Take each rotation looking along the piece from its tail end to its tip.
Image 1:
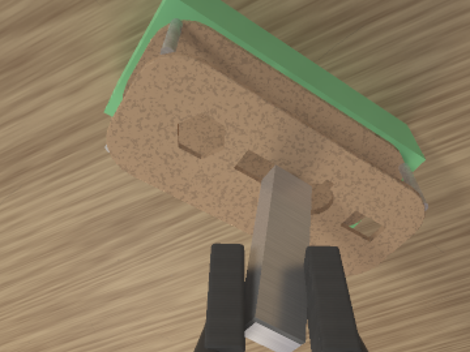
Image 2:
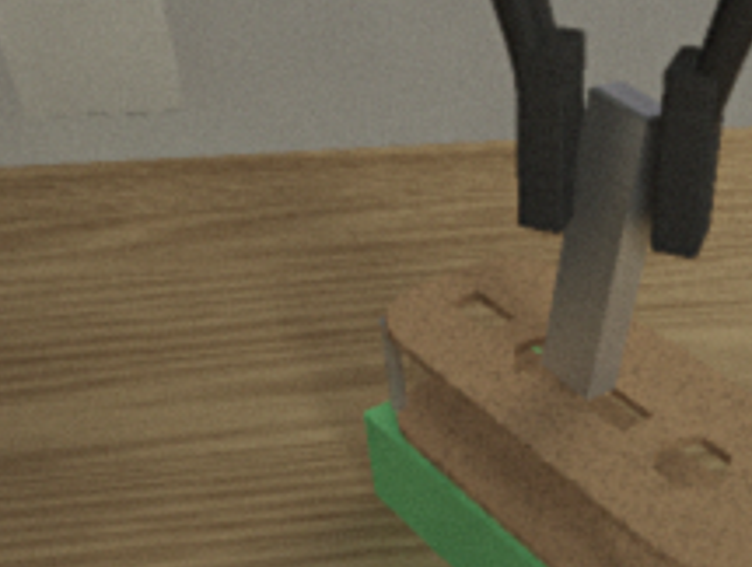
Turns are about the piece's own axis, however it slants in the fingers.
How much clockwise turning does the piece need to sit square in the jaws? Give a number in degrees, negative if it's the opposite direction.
-30
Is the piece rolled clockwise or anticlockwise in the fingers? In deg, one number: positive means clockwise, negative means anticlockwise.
30
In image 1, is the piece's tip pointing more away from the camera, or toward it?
away
